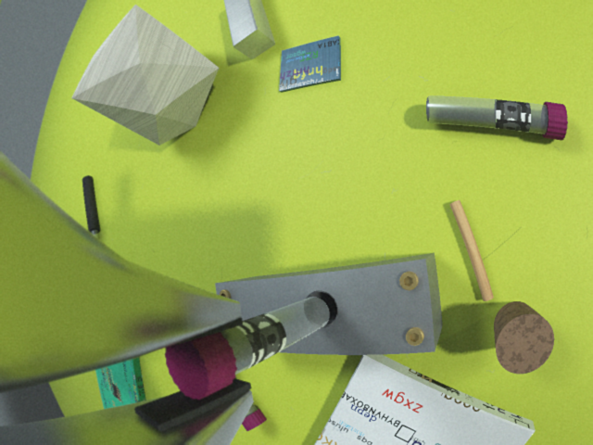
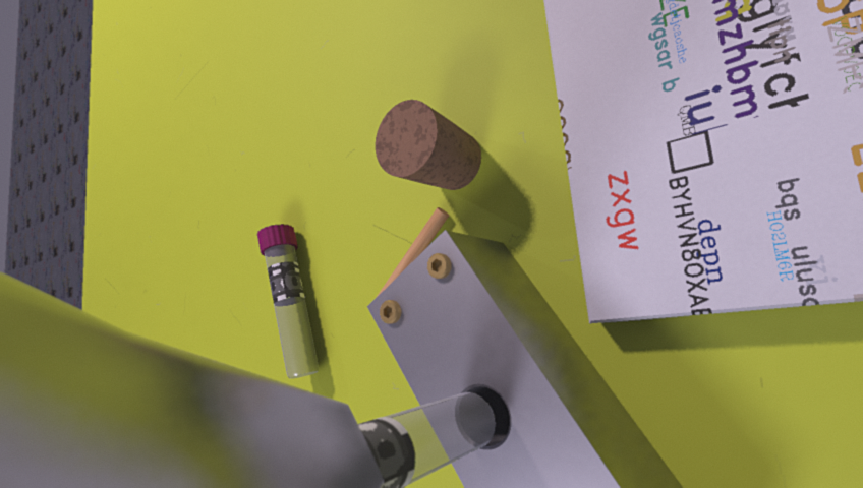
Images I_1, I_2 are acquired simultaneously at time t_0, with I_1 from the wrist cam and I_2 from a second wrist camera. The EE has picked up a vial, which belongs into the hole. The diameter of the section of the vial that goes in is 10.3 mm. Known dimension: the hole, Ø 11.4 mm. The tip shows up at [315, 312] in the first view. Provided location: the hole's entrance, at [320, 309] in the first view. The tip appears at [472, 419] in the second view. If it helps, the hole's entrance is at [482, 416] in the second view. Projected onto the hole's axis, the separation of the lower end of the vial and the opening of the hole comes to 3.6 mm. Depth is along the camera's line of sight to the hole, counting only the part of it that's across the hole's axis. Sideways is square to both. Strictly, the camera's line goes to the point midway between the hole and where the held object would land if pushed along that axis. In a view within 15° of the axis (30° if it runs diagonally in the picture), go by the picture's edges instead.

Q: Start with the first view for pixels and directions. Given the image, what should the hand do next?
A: It's lined up and straight, so push it straight in.
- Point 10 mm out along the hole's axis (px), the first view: [305, 316]
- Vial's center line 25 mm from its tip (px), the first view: [269, 333]
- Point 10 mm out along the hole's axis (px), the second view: [455, 427]
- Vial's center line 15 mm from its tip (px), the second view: [427, 437]
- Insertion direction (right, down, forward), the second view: [0.58, 0.07, 0.81]
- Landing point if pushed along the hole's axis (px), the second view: [482, 415]
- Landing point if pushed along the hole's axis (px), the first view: [321, 309]
